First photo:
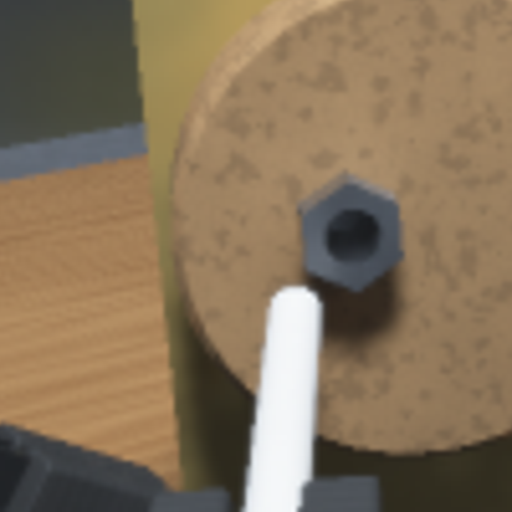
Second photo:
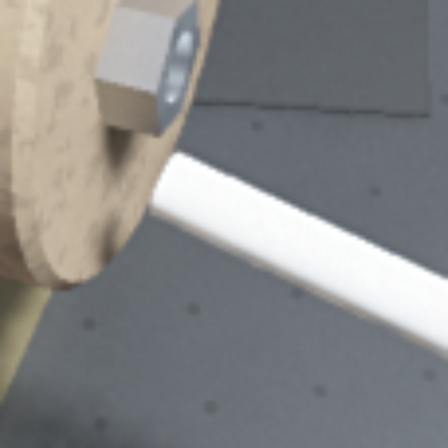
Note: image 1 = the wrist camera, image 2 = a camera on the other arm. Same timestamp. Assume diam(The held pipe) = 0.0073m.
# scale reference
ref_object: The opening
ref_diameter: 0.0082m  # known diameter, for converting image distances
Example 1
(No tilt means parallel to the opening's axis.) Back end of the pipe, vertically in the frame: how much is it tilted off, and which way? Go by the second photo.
11°, down
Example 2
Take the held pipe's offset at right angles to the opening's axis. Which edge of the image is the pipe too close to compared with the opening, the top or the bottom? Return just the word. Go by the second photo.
bottom
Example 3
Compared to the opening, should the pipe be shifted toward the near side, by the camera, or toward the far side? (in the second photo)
Toward the near side, 2.7 mm.
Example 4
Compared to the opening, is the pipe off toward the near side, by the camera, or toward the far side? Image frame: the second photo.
Toward the far side, 2.7 mm.
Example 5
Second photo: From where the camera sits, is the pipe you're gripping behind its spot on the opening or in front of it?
Behind
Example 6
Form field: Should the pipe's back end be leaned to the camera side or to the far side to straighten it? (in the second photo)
The back end should be leaned 3° to the camera side.
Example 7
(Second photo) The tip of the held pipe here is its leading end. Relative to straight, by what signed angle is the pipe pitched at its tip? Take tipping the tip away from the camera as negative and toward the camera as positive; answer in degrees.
+3°
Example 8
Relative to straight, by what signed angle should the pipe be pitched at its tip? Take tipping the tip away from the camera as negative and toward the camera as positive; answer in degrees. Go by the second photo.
-3°
